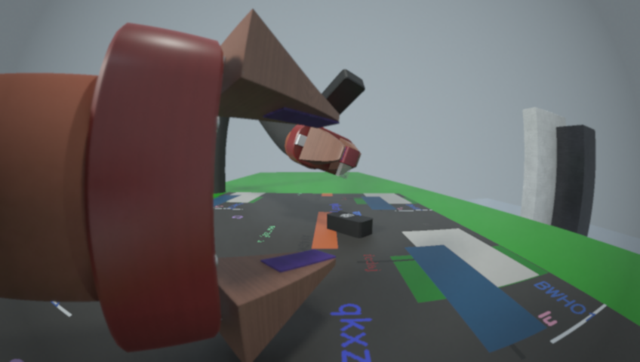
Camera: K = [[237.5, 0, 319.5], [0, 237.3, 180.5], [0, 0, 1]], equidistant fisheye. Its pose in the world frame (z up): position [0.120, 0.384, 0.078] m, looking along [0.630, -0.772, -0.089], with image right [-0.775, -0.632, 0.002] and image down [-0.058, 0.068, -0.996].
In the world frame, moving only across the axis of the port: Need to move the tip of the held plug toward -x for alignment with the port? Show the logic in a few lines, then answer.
Move to the right ≈ 7.3 mm, along [-0.84, -0.55, 0.00]
Move away from the viewer ≈ -6.7 mm, along [0.55, -0.84, 0.00]
x: 7.3 × -0.84 + -6.7 × 0.55 = -9.8 mm
Final answer: Yes
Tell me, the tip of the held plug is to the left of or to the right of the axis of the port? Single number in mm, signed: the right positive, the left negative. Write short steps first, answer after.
Tip at (341, 177), port at (347, 215)
Gap along the axis ≈ 41.4 mm
Pushed straight in, it lands at (340, 214)
Its miss has a component of 6.6 px to the left
Scale that way ≈ 0.9 px/mm
Offset = 6.6 / 0.9 = 7.3 mm
Final answer: -7.3
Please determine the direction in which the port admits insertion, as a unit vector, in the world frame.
[0.00, 0.00, -1.00]
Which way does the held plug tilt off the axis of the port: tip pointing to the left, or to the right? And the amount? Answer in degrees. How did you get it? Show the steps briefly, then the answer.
Tip at (341, 177)
30 mm back along its center line: (350, 151)
If it were straight, that would be at (341, 150)
The difference has a component of 9.3 px to the right
At about 0.91 px/mm, that's 9.3 / 0.91 = 10.2 mm
Its back end leans asin(10.2 / 30) = 20° that way, so its tip points to the left
Final answer: Left, 20 degrees
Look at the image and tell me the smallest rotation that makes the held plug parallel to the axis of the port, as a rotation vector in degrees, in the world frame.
[-13, 15, 0]
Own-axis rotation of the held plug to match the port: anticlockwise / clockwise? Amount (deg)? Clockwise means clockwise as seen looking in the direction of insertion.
Unclear from this view: probably between 24 degrees clockwise and 20 degrees anticlockwise. I'd look again from closer, or from another side.
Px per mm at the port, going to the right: 0.9
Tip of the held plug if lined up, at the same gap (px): (348, 177)
